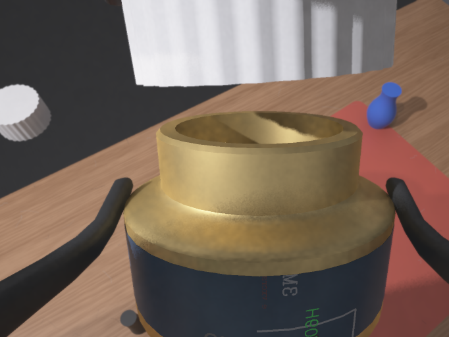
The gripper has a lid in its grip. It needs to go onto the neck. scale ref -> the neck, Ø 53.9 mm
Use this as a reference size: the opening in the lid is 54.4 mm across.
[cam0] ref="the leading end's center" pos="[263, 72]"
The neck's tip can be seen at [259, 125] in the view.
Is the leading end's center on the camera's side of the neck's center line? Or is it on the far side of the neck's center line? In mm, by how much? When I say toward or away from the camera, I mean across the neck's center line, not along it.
Camera's side, 4.4 mm
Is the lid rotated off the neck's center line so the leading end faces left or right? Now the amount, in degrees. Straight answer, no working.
Right, 3.8°
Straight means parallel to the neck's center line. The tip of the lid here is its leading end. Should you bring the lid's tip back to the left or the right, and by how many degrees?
The left, 3.8°
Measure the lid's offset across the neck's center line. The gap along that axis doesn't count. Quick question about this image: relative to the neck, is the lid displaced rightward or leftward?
It's displaced rightward.
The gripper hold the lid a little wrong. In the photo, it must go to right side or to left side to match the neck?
Left side
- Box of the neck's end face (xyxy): [160, 111, 358, 147]
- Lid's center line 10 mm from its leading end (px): [260, 27]
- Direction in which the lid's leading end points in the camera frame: [0.07, 0.93, 0.37]
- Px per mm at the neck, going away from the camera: 0.7
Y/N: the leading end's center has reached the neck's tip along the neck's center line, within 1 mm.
No
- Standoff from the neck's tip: 13.7 mm
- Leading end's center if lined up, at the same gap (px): [259, 71]
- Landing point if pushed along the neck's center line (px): [262, 128]
